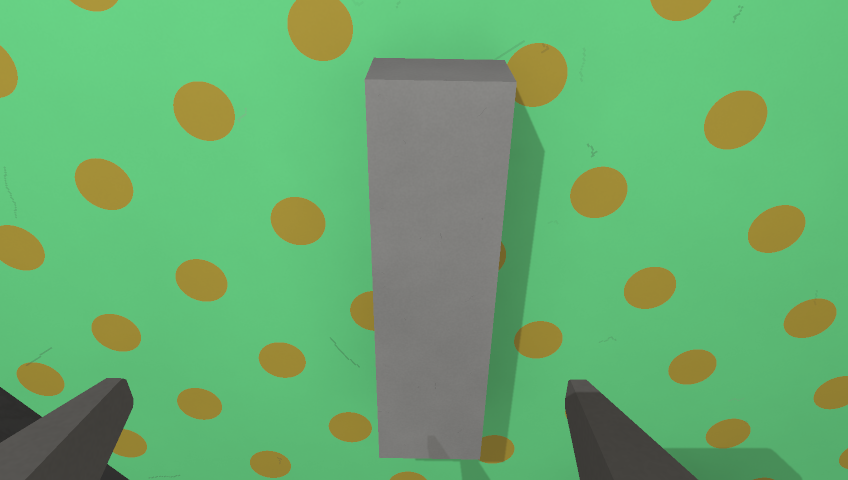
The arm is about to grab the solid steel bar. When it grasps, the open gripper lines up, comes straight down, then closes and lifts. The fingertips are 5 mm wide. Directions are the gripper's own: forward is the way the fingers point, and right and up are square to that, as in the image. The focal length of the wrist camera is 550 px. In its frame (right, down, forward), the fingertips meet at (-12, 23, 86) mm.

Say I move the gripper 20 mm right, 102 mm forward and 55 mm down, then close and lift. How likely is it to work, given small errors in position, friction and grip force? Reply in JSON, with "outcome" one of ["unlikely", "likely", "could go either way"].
{"outcome": "likely"}
